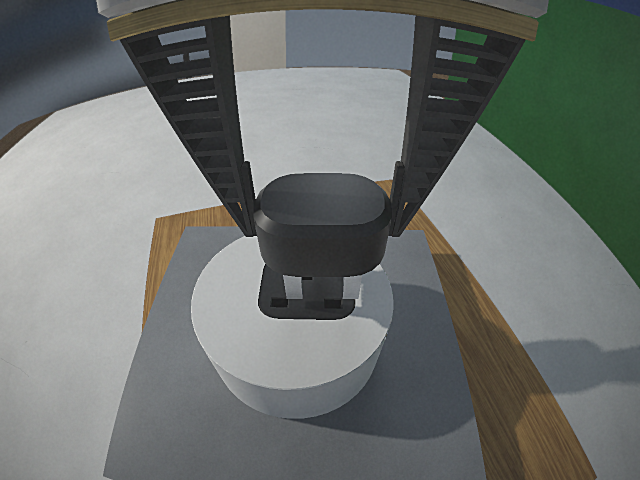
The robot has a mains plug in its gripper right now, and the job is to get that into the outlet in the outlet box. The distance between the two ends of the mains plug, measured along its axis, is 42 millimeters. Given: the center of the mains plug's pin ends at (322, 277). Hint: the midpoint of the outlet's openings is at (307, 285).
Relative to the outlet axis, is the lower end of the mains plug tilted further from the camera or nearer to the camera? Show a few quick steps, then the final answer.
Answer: If it were straight, the mains plug would be seen about 40° from end-on
It's seen about 39° from end-on
Its top leans 40 - 39 = 1° nearer to the camera, so its lower end points further from the camera
Answer: Further
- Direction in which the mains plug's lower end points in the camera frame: [0.00, 0.70, 0.71]
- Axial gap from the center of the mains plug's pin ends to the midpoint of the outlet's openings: 5.0 mm
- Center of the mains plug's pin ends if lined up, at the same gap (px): (307, 277)
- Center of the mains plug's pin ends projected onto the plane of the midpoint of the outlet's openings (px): (322, 284)
